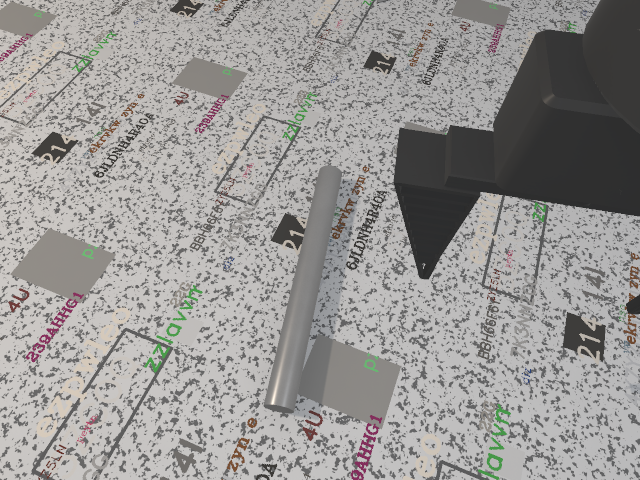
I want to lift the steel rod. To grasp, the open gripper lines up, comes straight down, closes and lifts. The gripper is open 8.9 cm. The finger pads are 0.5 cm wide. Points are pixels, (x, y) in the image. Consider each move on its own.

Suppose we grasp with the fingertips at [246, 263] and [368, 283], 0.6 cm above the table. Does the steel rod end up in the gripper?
Yes.

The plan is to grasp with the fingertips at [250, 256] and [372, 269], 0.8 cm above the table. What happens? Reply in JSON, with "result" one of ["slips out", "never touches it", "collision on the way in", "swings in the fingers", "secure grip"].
{"result": "secure grip"}

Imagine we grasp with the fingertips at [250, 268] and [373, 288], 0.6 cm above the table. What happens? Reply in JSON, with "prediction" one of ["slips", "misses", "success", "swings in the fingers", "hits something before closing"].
{"prediction": "success"}

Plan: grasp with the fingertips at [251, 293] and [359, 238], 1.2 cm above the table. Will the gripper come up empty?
Yes.

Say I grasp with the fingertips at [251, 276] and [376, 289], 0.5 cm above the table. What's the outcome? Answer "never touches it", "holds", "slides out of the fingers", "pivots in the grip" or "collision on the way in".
holds

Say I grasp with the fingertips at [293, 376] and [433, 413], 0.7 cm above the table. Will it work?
No.

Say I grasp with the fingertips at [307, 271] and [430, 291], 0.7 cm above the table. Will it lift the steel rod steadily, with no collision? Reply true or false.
false

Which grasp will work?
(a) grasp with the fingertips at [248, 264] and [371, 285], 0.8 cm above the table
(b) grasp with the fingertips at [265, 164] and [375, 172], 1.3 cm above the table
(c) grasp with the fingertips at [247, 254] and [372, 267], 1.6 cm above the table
(a)
